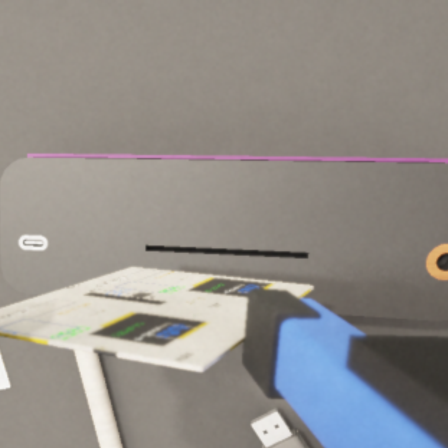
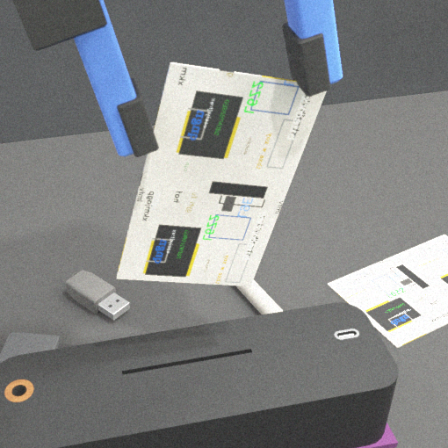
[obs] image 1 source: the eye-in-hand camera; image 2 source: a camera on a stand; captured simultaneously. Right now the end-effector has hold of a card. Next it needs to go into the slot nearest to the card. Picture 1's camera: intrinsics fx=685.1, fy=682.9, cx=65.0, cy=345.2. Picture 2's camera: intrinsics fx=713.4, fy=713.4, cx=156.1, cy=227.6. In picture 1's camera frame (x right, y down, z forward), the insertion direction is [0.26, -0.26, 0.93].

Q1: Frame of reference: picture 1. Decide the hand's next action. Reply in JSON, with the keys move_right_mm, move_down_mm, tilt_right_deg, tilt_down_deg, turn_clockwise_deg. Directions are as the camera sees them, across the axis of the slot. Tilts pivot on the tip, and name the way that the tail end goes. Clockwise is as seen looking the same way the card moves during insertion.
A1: {"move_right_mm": 0.1, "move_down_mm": -1.7, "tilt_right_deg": 16, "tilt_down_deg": 0, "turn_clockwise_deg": 0}
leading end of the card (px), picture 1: [216, 277]
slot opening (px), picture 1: [224, 251]
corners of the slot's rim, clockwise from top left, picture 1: [146, 245], [307, 252], [307, 258], [146, 251]
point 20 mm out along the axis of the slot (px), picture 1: [221, 260]
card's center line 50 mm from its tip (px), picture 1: [144, 309]
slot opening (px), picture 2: [187, 361]
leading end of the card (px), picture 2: [185, 282]
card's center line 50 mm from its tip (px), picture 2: [220, 171]
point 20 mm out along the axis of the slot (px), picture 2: [186, 327]
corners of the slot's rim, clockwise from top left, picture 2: [122, 370], [250, 348], [251, 352], [123, 374]
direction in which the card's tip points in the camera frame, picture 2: [-0.22, 0.81, 0.55]
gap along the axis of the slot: 42.5 mm
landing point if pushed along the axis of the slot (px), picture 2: [186, 358]
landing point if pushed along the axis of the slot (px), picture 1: [224, 256]
